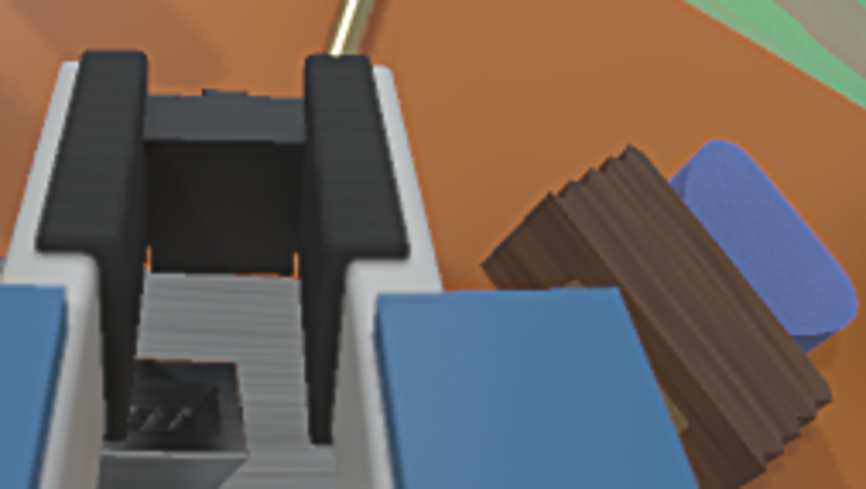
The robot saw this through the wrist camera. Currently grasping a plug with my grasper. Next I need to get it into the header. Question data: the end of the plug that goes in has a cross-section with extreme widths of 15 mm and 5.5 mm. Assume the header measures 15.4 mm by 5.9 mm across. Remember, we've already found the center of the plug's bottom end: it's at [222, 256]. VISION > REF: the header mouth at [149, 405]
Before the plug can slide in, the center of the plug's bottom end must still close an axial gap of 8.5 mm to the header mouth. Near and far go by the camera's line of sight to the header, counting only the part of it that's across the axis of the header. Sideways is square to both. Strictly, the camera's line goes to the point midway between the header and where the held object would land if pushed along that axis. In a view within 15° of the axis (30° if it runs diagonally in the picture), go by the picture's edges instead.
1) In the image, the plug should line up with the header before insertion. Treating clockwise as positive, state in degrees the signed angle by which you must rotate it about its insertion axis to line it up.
-9°
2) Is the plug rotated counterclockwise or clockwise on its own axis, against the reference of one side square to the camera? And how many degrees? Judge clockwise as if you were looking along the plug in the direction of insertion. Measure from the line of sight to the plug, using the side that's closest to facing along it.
0 deg
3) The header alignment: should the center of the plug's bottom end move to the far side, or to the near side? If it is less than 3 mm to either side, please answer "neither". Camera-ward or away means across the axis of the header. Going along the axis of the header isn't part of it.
Near side
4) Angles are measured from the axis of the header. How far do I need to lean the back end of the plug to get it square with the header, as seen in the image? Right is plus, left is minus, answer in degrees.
19°
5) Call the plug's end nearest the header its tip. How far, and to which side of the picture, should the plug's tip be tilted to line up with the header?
19° to the left
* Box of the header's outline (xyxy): [76, 375, 221, 432]
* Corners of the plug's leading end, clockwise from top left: [153, 235], [292, 238], [293, 278], [150, 275]
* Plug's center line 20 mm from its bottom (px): [224, 124]
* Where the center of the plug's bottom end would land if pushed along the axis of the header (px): [198, 292]
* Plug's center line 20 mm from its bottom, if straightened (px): [289, 154]
